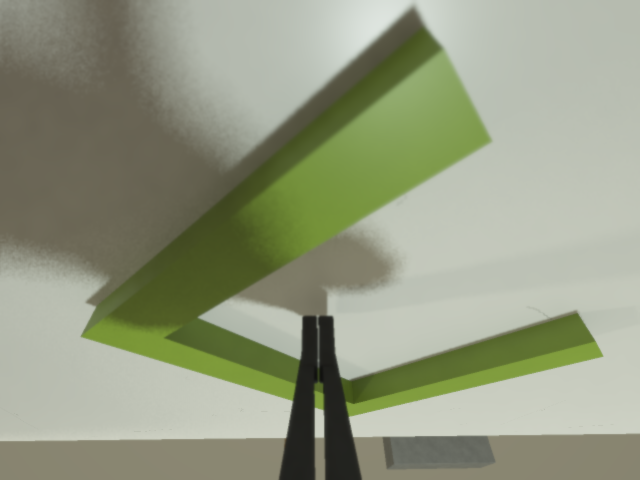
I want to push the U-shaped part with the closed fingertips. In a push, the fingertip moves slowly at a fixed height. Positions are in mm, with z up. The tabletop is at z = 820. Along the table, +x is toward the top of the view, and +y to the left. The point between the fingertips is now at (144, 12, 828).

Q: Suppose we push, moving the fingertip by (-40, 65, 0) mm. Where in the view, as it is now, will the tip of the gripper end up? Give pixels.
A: (180, 369)

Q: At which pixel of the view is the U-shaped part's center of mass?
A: (330, 345)

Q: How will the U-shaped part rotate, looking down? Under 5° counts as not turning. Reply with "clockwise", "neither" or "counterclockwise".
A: counterclockwise
